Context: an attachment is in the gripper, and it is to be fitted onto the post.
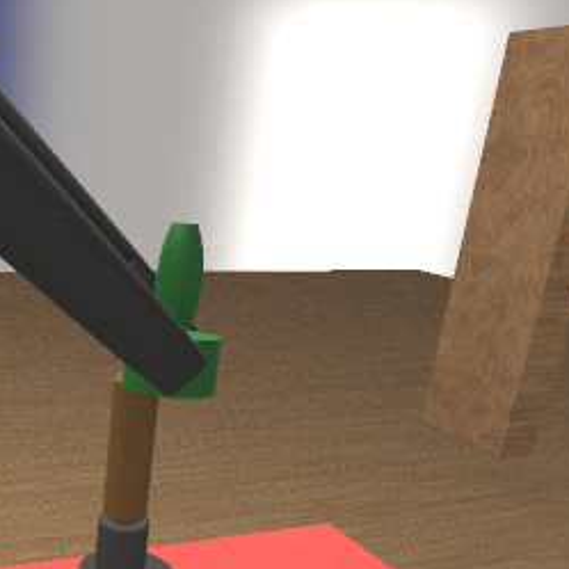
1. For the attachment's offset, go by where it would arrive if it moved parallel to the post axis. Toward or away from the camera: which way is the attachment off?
Toward the camera
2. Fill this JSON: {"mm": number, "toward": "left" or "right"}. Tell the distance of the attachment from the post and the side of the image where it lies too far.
{"mm": 8.0, "toward": "right"}
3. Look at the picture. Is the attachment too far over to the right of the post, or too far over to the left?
right
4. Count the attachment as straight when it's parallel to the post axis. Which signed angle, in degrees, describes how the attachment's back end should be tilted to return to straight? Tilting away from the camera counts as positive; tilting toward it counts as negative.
-7°
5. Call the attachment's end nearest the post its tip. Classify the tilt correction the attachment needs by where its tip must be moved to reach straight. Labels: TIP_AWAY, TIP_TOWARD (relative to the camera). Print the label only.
TIP_AWAY
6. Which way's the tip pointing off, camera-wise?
Toward the camera.
